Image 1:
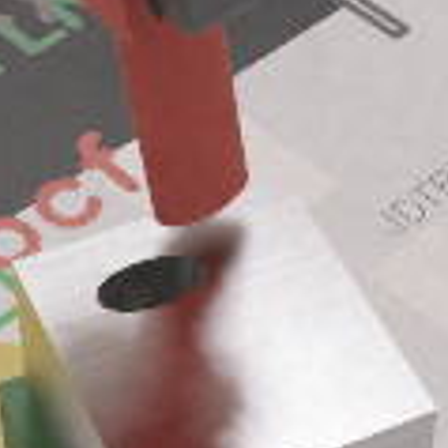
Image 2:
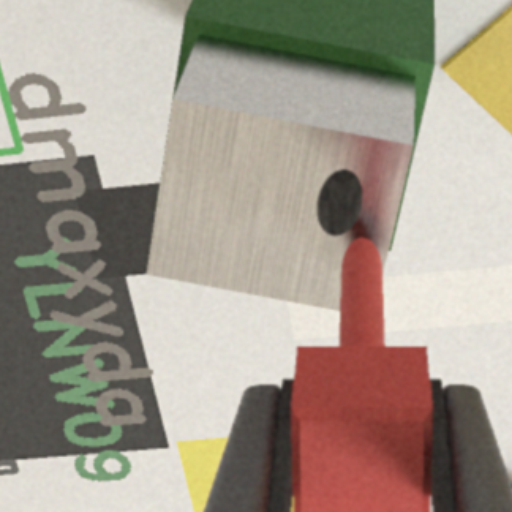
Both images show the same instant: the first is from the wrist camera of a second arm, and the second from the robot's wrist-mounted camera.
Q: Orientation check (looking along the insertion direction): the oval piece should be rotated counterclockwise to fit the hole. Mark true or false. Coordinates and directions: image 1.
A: False
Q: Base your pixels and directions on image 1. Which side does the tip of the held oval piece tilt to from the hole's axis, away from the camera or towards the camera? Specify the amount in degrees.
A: away, 1°
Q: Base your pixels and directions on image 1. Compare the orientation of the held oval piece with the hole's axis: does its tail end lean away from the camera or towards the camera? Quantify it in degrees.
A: towards, 1°
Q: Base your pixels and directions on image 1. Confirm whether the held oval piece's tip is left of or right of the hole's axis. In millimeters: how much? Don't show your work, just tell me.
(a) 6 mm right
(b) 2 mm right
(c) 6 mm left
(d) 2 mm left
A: a
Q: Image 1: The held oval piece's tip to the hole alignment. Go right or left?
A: left
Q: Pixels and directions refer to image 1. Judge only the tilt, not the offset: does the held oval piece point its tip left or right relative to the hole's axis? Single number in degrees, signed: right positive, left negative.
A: 7
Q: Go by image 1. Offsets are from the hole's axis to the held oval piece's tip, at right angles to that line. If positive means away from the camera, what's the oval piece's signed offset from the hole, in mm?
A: +8 mm
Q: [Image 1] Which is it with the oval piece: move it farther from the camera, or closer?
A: Move it closer to the camera, 8 mm.
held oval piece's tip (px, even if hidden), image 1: [202, 198]
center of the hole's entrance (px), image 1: [150, 283]
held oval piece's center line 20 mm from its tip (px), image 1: [175, 60]
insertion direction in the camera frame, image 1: [-0.04, 0.72, 0.70]
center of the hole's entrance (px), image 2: [339, 203]
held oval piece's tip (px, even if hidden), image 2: [361, 270]
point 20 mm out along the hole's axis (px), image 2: [329, 285]
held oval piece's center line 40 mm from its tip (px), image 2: [361, 445]
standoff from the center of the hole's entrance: 4 mm
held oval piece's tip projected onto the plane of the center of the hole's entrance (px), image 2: [363, 253]
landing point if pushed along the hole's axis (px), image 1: [202, 226]
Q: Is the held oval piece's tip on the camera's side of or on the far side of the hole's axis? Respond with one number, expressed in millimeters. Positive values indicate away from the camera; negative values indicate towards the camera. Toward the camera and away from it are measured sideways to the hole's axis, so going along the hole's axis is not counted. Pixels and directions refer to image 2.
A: 8
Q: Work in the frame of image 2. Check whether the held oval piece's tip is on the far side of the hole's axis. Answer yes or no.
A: yes
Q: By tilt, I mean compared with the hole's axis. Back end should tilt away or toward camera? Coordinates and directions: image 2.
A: away
